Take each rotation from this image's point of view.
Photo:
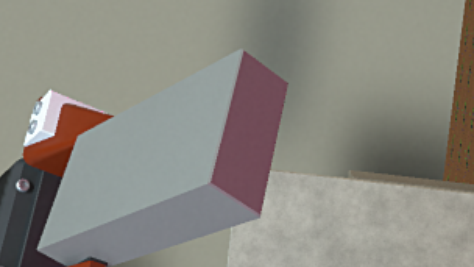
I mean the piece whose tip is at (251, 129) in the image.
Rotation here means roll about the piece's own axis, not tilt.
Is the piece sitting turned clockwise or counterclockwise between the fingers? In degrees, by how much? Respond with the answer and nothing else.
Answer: 6° clockwise
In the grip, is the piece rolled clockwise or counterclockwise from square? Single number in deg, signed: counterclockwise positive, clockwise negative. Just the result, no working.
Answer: -6
